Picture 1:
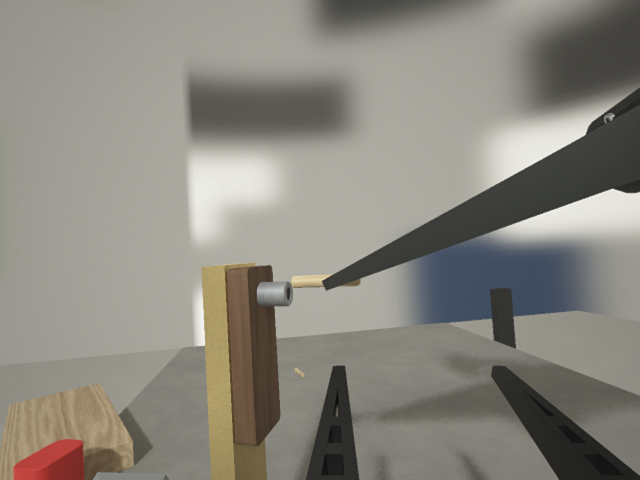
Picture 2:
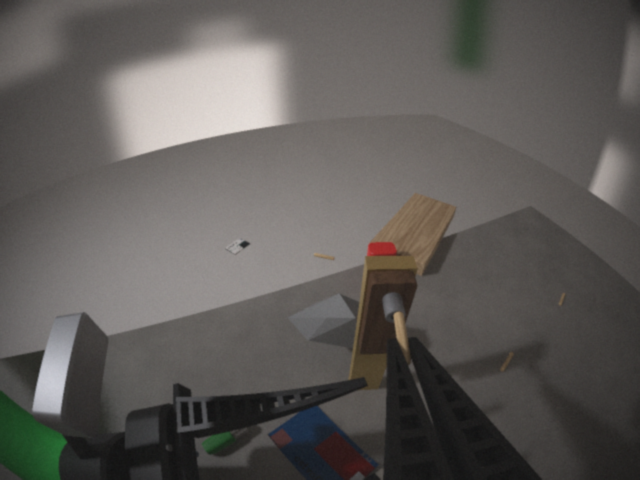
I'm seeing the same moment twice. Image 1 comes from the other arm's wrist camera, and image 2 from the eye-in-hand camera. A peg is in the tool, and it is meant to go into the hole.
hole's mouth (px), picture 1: (289, 293)
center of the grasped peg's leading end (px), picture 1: (292, 282)
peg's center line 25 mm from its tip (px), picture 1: (348, 280)
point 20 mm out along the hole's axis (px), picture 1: (333, 292)
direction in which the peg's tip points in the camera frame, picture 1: [-0.95, 0.07, 0.31]
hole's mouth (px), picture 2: (395, 317)
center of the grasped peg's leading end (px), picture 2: (398, 313)
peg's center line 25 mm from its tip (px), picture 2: (404, 355)
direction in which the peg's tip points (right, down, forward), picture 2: [0.04, -0.60, 0.80]
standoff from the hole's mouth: 1.9 mm
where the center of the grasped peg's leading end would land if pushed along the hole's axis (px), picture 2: (397, 311)
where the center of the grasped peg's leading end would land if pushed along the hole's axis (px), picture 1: (288, 282)
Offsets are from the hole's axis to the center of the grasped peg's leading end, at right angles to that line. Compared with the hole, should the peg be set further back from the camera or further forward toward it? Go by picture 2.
Further back
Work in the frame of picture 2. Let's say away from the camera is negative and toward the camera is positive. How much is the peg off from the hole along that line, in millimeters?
+4.6 mm
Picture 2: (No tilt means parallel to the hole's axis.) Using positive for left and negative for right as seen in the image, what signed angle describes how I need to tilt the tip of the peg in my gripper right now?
2°
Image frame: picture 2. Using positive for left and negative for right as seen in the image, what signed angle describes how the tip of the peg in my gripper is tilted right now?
-2°
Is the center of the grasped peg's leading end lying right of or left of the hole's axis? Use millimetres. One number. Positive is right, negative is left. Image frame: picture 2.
1.7
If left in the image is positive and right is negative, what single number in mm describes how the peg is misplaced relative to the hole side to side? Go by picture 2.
-1.7 mm
